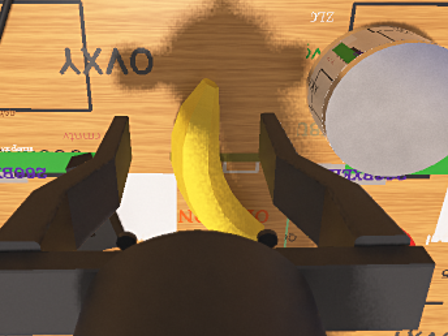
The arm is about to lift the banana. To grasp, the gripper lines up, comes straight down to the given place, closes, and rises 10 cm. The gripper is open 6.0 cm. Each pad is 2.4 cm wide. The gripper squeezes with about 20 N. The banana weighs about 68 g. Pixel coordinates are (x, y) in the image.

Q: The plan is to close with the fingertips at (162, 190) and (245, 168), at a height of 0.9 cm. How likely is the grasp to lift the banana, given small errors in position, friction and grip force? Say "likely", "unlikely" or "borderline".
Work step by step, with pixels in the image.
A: Way in: clear.
The fingers overlap it by 1.9 cm from their tips.
Width at the pads: 3.3 cm
Once gripped, the pads press on it head-on.
Weight: about 68 g
Center of mass: (209, 178), 0.6 cm horizontally from the middle of where it's gripped
The pads can hold that.
Answer: likely
